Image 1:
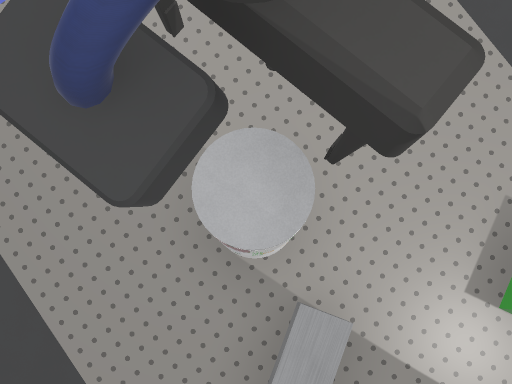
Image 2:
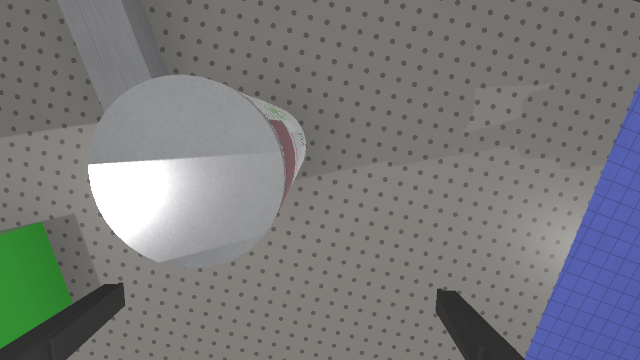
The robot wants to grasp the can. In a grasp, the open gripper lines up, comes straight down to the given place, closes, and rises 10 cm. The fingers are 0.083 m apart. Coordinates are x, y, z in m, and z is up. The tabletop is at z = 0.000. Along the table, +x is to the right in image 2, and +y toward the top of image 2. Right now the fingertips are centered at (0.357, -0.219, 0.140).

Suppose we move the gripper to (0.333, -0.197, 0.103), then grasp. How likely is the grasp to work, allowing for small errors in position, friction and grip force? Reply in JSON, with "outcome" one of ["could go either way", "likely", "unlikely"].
{"outcome": "could go either way"}
